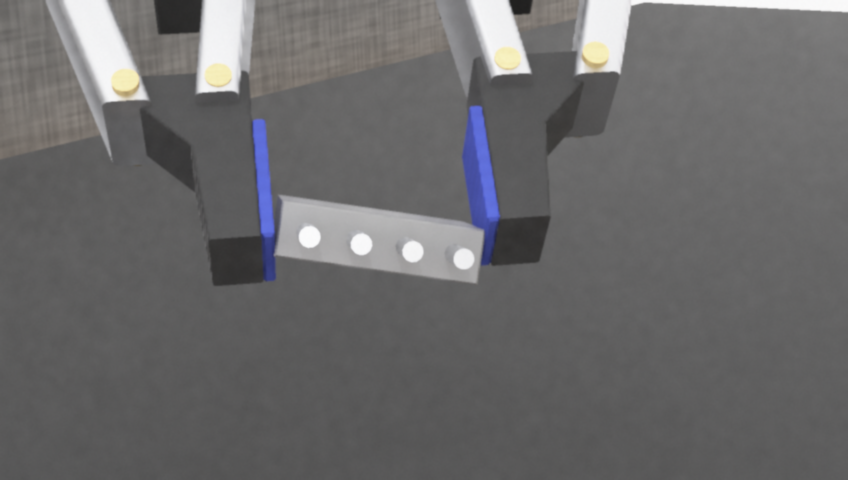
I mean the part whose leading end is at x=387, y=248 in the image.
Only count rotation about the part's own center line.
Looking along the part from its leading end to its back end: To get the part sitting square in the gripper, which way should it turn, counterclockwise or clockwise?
Counterclockwise

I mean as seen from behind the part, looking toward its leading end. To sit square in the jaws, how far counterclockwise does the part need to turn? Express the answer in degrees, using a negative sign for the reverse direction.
-12

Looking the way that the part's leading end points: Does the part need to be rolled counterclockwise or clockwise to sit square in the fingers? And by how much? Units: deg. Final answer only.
12° clockwise

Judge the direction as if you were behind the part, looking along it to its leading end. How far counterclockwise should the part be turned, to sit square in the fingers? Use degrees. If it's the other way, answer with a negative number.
-12
